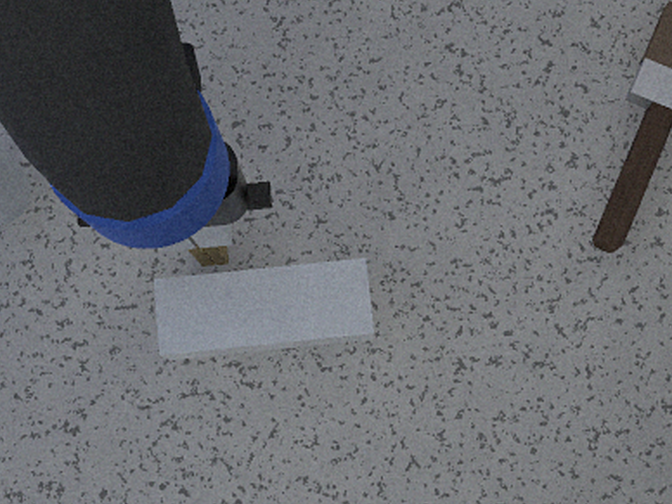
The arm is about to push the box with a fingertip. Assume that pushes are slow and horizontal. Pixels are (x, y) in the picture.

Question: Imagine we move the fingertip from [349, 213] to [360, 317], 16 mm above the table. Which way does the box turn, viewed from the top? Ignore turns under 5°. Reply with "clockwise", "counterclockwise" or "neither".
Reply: clockwise
